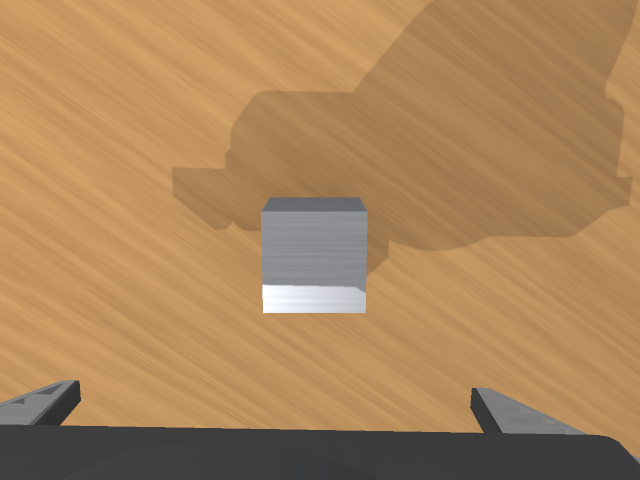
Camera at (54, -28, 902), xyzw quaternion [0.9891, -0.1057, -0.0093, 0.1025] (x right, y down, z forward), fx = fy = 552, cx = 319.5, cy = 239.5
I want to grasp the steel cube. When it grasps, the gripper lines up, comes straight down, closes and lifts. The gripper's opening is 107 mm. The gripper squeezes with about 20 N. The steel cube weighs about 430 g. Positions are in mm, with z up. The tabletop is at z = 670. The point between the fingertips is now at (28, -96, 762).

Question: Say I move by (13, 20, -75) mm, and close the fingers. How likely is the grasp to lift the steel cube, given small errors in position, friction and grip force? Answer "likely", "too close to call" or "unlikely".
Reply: likely

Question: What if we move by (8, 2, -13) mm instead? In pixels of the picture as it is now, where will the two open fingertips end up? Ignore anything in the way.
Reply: (122, 358) and (483, 364)

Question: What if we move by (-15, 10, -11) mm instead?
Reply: (35, 353) and (403, 360)

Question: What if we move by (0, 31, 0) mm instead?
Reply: (45, 285) and (452, 293)

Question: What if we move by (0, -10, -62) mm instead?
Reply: (156, 339) and (432, 344)

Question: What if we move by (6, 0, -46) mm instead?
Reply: (152, 325) and (452, 331)
